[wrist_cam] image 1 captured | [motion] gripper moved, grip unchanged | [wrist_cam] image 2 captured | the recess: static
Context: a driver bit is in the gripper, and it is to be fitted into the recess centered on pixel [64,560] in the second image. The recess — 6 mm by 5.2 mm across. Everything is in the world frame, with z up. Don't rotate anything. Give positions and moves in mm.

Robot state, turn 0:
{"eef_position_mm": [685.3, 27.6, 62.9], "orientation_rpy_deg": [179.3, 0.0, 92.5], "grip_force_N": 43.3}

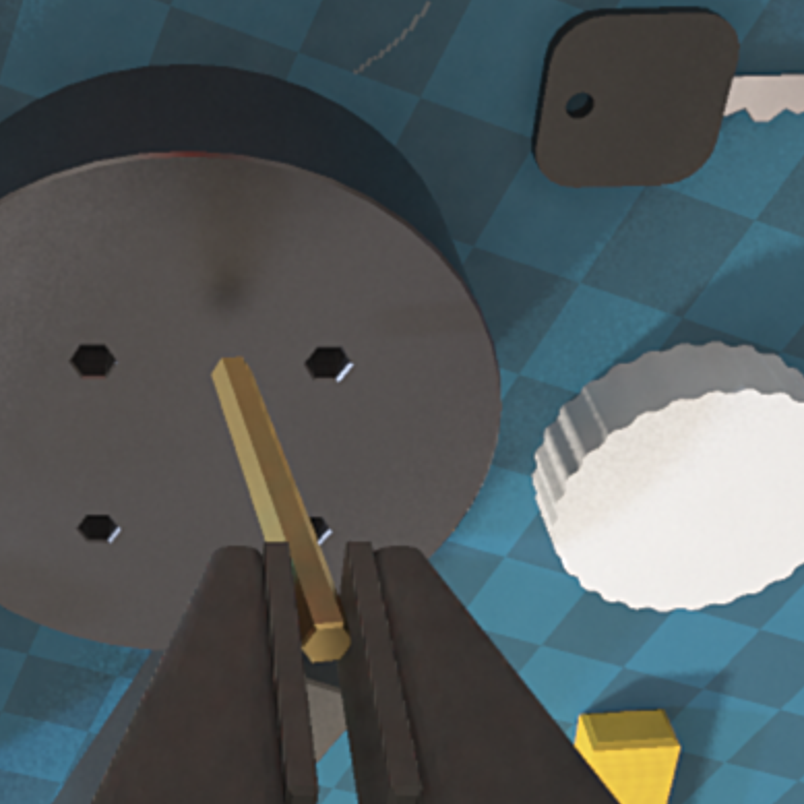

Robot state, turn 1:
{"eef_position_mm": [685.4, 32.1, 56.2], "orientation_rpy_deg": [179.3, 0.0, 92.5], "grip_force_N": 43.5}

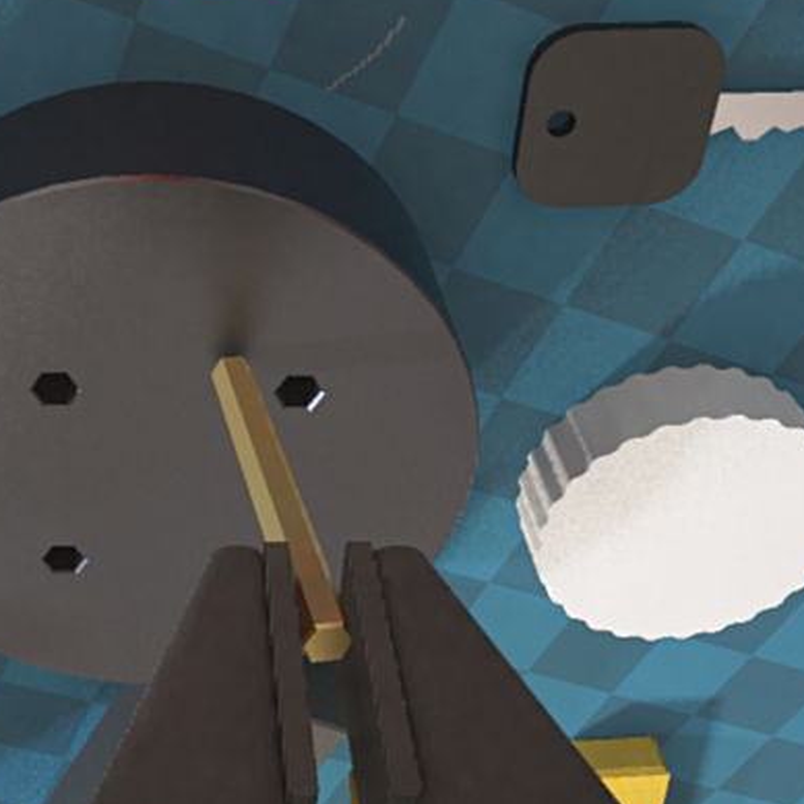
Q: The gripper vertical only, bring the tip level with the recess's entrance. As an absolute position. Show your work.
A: Now at [685.4, 32.1, 56.2]
Move by [0.0, 0.0, -1.9]
x: 685.4 + 0.0 = 685.4
y: 32.1 + 0.0 = 32.1
z: 56.2 - 1.9 = 54.3
Answer: [685.4, 32.1, 54.3]
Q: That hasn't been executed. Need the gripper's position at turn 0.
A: [685.3, 27.6, 62.9]
